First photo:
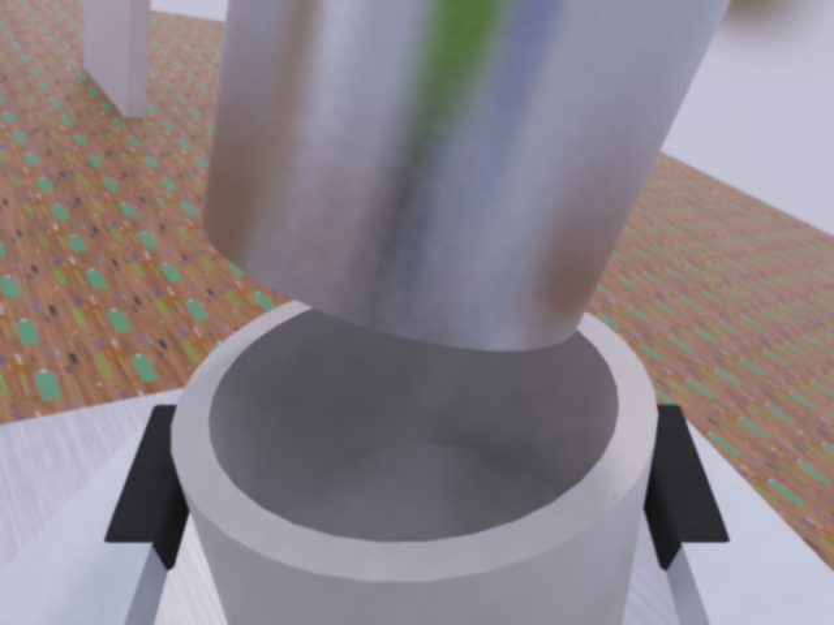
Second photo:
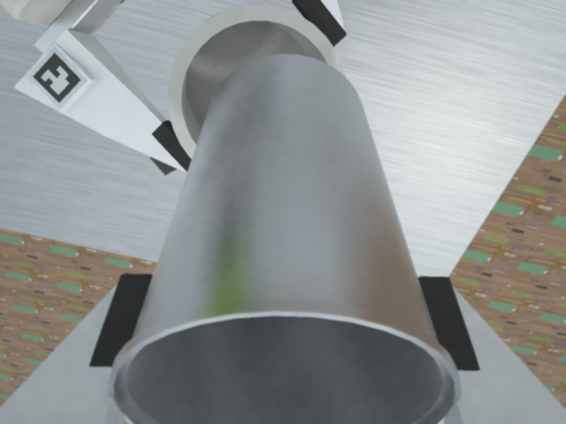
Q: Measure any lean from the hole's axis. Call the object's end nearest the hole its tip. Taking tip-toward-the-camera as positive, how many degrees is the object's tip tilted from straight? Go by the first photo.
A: 7 degrees

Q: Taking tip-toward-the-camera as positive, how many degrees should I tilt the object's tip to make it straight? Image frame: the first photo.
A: -7 degrees

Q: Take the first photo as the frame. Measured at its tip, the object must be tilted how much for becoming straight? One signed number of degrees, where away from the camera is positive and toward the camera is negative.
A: +7°

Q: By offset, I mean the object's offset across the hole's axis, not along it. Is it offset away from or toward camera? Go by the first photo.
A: Away

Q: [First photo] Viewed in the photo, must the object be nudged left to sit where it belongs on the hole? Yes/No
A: No

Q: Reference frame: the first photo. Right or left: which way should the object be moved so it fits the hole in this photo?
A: right

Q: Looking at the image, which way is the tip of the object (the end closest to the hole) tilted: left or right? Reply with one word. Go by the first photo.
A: left

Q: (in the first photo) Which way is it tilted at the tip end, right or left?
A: left
